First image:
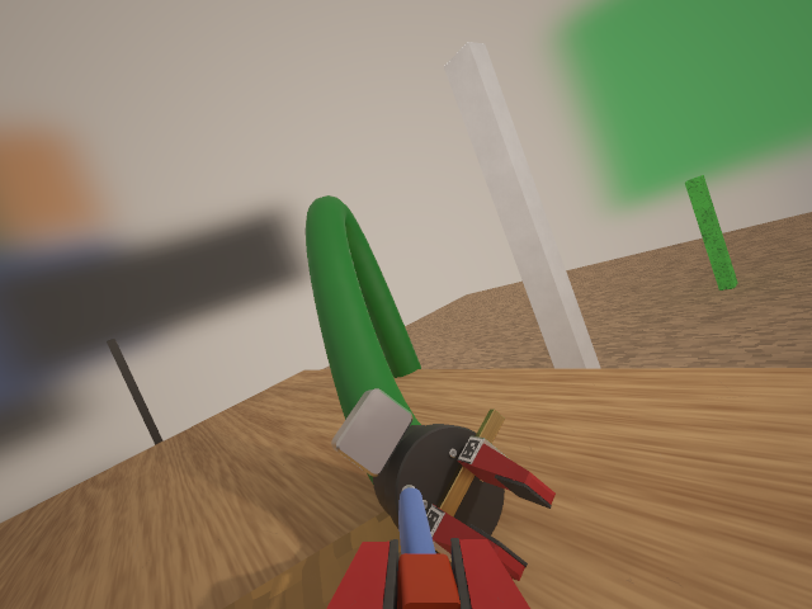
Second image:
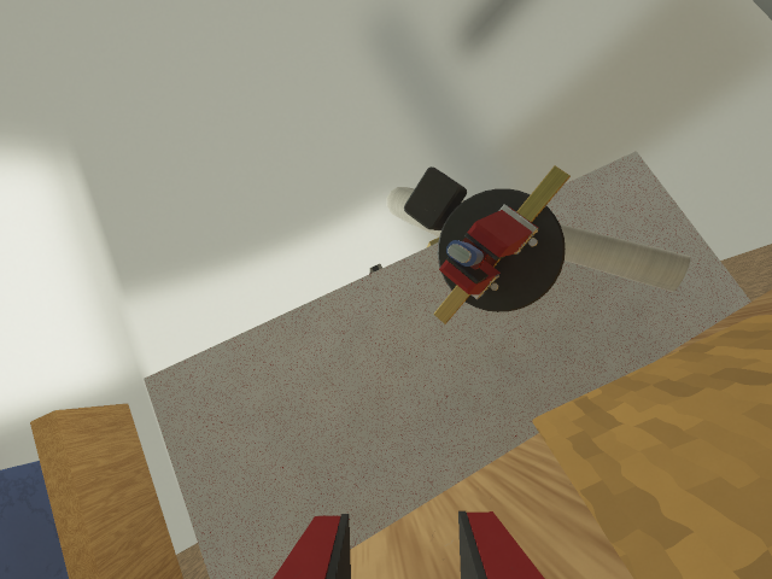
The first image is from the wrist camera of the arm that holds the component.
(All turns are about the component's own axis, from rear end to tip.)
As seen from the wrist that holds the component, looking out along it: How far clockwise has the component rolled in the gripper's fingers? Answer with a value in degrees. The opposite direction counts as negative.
+5
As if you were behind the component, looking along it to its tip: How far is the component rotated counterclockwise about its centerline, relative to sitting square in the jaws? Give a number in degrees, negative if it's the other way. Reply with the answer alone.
-5
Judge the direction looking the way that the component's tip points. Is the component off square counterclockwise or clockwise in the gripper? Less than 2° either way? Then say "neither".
Clockwise
